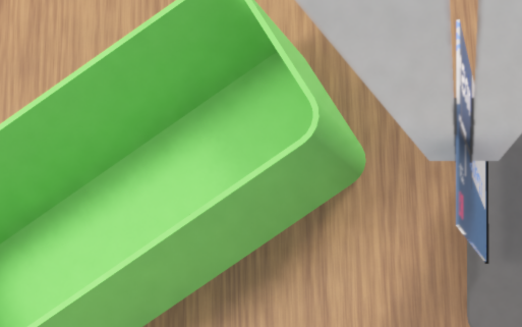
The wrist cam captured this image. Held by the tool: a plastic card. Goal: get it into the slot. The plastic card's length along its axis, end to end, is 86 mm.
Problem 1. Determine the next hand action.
It's lined up and straight, so guide it straight in.
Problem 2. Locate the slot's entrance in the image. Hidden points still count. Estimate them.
(486, 200)
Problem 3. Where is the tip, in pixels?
(485, 197)
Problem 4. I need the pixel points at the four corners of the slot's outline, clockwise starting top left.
(484, 140), (488, 139), (488, 262), (484, 262)
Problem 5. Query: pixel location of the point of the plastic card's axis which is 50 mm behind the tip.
(472, 161)
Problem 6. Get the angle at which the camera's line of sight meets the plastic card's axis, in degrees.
14°
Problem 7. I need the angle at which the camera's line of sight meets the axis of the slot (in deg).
14°
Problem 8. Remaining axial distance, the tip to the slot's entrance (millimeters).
Can't tell exactly from nearly end-on: about 0 to 20 mm. A look from the side would help.
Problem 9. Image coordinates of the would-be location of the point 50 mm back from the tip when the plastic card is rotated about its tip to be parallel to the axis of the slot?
(472, 161)
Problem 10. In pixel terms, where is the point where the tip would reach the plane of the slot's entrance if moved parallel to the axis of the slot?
(486, 200)
